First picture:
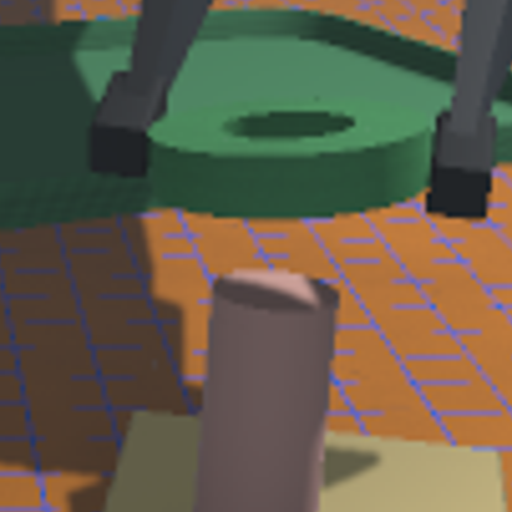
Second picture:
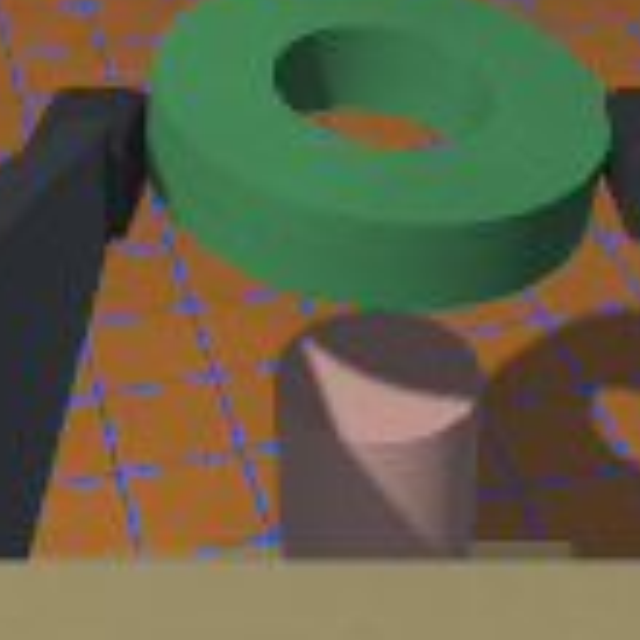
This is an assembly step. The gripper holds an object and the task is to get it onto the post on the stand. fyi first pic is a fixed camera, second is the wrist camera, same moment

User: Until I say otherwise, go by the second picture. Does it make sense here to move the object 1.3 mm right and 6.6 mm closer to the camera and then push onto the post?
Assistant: Not yet. Tilt the object's top 7 degrees left, pivoting on its lower end. Then make that move, and slide it straight on.
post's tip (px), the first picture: (275, 290)
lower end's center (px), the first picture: (289, 186)
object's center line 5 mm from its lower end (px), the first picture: (288, 153)
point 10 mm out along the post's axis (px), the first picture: (281, 228)
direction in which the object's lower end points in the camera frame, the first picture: [0.06, 0.97, 0.23]
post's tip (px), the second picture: (378, 372)
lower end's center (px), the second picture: (368, 168)
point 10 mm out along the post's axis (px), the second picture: (380, 288)
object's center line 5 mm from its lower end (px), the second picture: (376, 124)
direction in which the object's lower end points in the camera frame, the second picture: [-0.14, 0.82, 0.55]
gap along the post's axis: 18.7 mm
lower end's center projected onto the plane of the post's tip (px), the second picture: (365, 329)
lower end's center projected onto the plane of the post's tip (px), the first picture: (278, 304)
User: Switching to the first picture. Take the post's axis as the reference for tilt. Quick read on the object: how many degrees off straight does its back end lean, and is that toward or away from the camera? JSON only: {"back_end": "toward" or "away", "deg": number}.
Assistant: {"back_end": "away", "deg": 2}
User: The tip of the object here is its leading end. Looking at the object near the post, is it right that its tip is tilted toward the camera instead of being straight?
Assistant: Yes
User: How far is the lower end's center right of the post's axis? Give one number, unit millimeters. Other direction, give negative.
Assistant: 0.7
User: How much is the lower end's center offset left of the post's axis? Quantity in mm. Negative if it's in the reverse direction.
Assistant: -0.7
